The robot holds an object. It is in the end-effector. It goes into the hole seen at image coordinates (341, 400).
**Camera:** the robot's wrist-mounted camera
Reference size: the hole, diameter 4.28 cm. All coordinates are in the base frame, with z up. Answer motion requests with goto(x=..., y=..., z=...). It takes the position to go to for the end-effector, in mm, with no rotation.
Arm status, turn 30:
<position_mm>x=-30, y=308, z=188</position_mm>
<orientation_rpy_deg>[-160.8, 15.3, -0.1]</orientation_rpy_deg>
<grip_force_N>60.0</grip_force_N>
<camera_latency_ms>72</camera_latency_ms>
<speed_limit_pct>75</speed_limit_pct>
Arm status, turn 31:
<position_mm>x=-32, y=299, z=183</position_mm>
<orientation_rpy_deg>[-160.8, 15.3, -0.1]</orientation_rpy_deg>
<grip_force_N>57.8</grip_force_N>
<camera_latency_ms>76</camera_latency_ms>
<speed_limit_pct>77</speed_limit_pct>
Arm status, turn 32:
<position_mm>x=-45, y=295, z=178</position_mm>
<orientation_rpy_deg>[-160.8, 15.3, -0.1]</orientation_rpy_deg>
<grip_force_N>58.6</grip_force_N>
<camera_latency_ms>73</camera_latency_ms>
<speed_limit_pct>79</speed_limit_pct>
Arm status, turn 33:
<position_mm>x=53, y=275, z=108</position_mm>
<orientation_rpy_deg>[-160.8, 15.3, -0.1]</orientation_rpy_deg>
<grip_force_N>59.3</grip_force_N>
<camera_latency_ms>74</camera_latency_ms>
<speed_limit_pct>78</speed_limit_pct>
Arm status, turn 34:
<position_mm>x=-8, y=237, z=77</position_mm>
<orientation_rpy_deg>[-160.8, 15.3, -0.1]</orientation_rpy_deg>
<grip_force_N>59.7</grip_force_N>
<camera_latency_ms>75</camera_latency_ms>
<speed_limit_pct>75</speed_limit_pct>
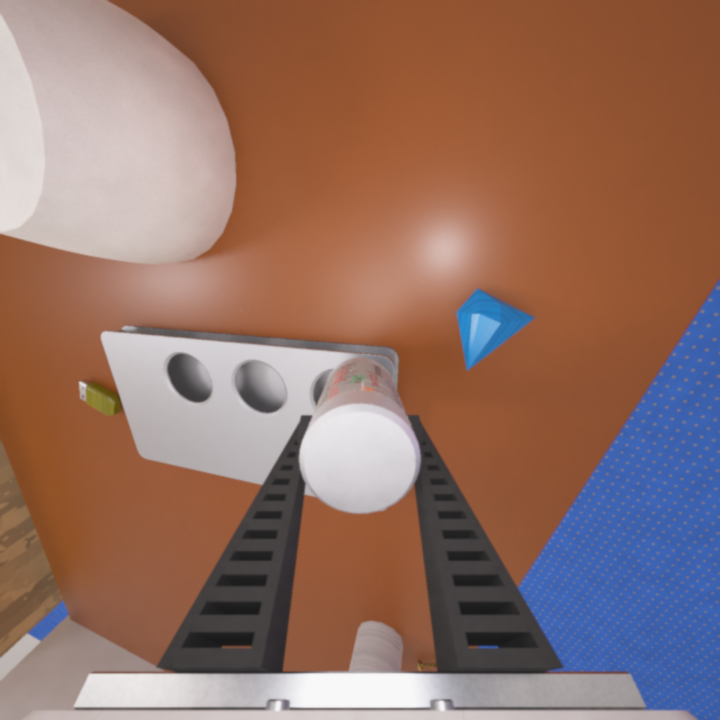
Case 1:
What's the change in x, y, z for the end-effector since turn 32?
x=37, y=-58, z=-101

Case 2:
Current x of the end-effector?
-8

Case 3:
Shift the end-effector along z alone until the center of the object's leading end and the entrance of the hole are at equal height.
goto(x=-8, y=237, z=64)
